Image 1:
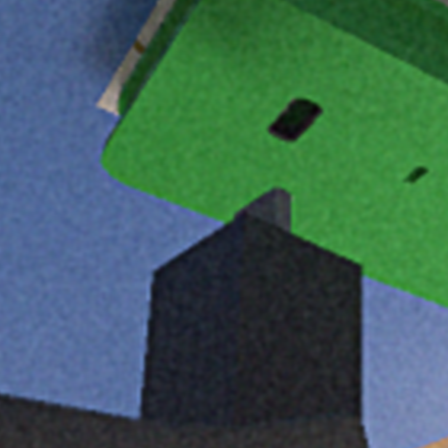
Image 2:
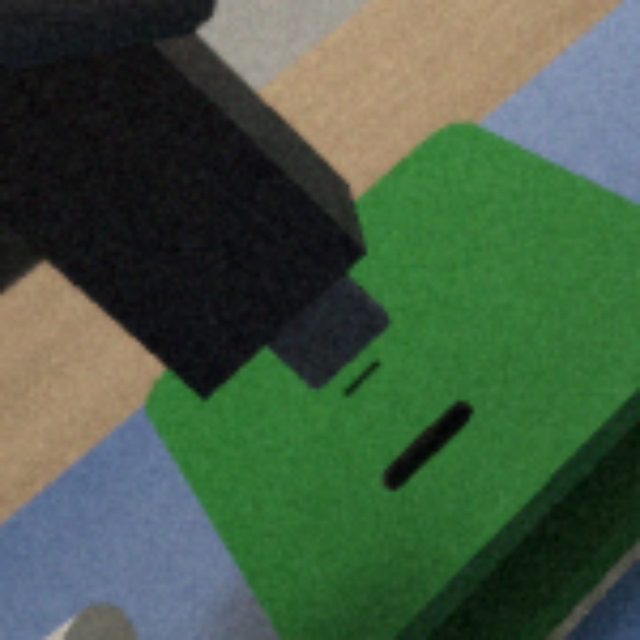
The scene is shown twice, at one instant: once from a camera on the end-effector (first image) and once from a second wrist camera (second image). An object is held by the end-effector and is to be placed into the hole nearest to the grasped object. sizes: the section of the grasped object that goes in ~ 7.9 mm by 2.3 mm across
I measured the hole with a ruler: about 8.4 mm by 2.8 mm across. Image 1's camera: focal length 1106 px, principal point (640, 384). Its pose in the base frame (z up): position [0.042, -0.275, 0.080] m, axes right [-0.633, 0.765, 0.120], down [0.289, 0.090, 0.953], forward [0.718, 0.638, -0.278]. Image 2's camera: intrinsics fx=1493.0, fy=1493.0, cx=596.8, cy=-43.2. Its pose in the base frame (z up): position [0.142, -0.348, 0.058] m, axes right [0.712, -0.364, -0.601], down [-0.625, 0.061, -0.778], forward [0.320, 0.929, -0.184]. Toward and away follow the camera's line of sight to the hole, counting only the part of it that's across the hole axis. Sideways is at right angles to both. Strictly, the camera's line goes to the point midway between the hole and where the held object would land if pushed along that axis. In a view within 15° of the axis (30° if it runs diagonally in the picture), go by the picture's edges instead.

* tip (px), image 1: (262, 204)
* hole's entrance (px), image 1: (294, 120)
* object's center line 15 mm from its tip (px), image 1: (256, 329)
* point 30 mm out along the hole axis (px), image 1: (242, 363)
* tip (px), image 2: (352, 352)
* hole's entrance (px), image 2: (427, 444)
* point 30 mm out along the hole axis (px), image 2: (200, 178)
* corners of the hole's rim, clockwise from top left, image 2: (381, 476), (459, 400), (473, 413), (394, 490)
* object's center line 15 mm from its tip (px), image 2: (215, 223)
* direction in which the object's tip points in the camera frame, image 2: [0.63, 0.72, 0.31]
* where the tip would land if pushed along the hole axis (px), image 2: (435, 450)
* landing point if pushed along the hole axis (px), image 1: (282, 115)
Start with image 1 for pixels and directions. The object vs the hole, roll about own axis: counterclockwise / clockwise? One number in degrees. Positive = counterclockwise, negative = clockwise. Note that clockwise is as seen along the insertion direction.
-14
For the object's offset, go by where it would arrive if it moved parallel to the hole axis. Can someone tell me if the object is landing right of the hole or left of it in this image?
It's landing left of it.
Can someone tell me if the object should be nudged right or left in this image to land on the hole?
It should be nudged right.
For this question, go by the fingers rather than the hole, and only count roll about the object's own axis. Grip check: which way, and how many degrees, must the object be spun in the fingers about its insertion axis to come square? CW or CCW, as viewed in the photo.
CW 18°
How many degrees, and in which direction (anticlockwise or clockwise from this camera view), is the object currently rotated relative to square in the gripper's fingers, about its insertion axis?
18°, anticlockwise
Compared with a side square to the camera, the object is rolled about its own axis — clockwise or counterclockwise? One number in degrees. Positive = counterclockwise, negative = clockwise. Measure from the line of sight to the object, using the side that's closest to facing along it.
-35
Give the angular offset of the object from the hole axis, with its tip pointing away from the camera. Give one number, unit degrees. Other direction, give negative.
3
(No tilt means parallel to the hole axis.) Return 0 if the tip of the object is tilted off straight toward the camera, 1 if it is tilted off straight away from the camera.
1
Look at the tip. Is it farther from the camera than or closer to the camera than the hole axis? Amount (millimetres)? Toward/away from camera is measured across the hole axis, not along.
0 mm
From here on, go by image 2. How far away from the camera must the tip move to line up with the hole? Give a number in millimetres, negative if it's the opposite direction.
1
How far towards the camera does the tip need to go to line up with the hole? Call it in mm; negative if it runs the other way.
-1
